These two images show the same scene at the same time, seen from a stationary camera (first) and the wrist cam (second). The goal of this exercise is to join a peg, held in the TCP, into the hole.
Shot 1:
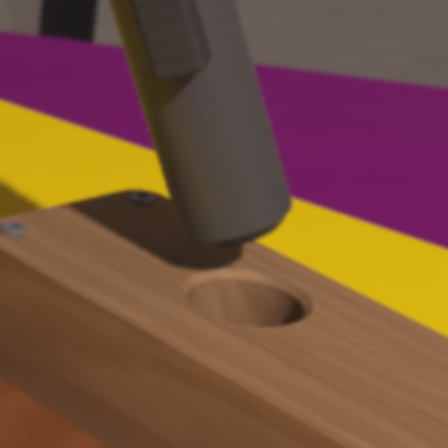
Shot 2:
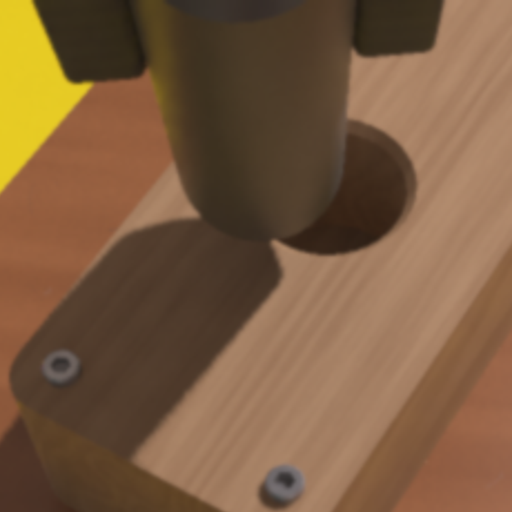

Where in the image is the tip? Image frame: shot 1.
(240, 230)

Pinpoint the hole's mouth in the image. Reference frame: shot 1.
(246, 297)

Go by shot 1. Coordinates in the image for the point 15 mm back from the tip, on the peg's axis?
(213, 138)

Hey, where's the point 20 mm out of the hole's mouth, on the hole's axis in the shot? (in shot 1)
(266, 172)

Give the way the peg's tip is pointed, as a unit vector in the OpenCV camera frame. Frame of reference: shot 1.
[0.27, 0.90, 0.33]

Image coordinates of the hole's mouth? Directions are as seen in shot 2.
(328, 185)

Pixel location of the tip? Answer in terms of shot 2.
(260, 164)

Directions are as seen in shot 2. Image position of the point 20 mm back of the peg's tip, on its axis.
(253, 87)

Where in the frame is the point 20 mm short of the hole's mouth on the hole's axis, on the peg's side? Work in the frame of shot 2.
(323, 40)

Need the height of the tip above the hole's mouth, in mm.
7.4

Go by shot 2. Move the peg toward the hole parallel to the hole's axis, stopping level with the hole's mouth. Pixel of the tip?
(265, 212)

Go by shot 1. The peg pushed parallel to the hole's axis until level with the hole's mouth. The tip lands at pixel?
(233, 274)

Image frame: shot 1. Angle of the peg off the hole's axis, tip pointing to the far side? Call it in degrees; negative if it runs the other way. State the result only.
-2

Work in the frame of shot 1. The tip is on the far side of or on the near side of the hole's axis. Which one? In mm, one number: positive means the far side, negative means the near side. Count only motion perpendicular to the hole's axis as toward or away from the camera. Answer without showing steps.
7.5

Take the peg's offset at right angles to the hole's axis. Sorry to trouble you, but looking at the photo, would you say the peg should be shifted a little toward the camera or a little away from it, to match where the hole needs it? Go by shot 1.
toward

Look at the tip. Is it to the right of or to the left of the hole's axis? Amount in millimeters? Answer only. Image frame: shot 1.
2.4 mm left

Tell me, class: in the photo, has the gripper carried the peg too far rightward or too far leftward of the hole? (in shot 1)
It has carried it too far leftward.

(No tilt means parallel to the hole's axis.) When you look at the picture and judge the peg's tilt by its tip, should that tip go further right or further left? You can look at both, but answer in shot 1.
The tip should go further left.

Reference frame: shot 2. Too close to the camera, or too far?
Too close.
